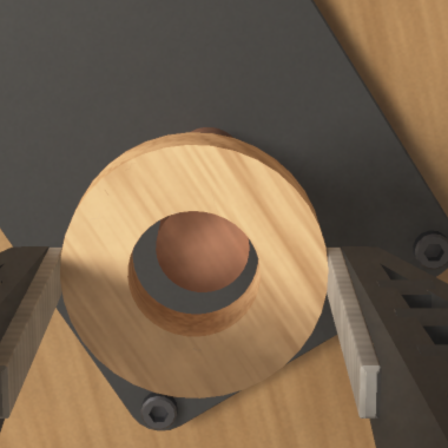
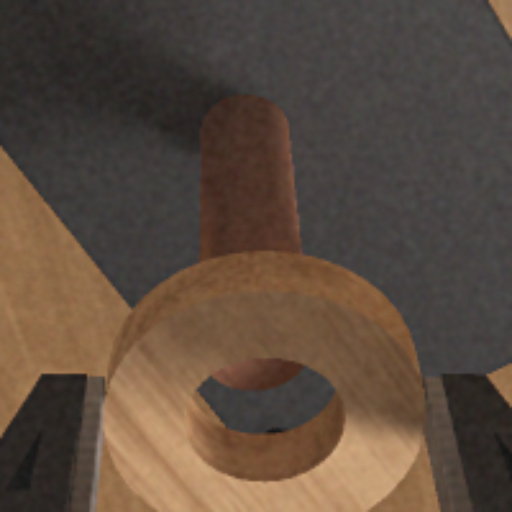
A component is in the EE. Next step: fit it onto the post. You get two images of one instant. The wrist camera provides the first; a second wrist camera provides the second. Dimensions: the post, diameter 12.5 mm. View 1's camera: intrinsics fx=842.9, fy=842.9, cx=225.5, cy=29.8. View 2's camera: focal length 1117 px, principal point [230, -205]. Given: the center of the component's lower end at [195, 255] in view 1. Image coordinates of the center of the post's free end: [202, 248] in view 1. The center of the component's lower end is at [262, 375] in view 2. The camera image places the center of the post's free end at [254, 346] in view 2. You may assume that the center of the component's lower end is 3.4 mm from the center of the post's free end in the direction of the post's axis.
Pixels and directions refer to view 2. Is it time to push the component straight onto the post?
Yes. It's lined up and straight, so push it straight on.
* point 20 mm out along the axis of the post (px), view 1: [197, 321]
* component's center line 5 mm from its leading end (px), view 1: [194, 271]
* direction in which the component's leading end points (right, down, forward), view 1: [0.00, -0.15, 0.99]
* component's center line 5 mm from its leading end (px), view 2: [264, 414]
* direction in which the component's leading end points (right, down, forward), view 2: [-0.01, -0.31, 0.95]
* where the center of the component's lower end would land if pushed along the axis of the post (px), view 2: [261, 350]
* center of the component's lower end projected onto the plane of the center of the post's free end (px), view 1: [196, 244]
